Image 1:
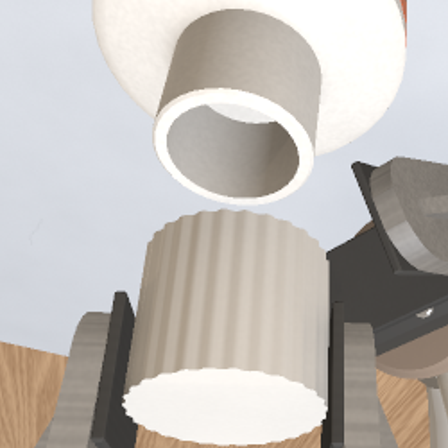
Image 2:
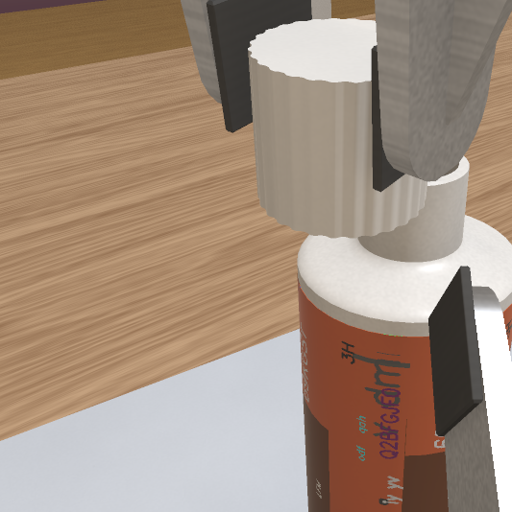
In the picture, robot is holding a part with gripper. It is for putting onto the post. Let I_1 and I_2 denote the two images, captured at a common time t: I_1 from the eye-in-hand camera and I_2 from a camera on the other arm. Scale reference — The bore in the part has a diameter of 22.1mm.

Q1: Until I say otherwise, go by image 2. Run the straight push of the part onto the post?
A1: No. Swing the part's tail end 4 deg away from the camera, pivoting on its leading end. Move the part 12 mm right and 18 mm away from the camera. Then push it straight on.
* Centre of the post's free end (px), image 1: [233, 154]
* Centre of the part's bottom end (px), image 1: [239, 264]
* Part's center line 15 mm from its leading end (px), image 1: [232, 352]
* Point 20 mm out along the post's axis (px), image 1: [209, 280]
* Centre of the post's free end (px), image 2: [413, 160]
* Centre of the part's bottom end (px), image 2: [342, 192]
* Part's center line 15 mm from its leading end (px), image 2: [343, 105]
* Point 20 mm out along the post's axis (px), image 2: [418, 51]
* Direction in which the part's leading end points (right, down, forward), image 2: [-0.03, 0.81, 0.58]
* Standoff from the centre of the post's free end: 2 mm
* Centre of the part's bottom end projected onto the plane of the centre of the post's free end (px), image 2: [342, 202]
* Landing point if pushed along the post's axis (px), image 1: [240, 255]
